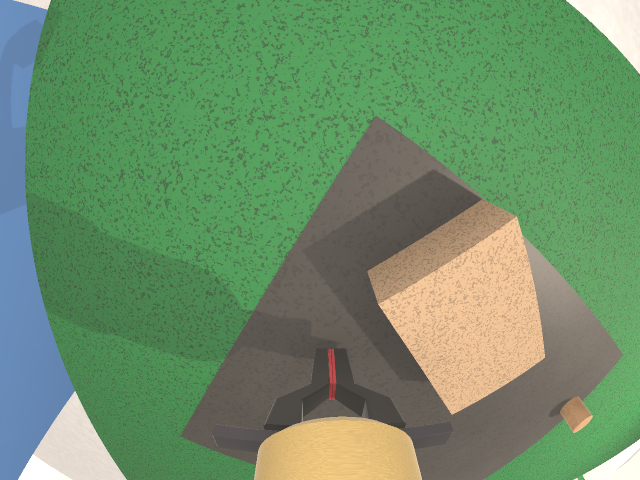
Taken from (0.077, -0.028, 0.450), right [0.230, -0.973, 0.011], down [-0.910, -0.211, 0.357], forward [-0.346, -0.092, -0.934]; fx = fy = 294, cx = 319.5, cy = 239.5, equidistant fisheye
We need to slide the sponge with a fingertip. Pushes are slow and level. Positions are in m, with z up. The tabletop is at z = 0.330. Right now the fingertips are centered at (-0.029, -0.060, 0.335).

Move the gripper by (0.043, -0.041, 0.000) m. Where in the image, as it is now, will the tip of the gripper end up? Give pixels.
(432, 303)

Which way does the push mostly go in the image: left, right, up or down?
right

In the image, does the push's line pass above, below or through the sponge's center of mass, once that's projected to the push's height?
Above it

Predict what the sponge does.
It slides, and turns clockwise by about 20° (seen from above).
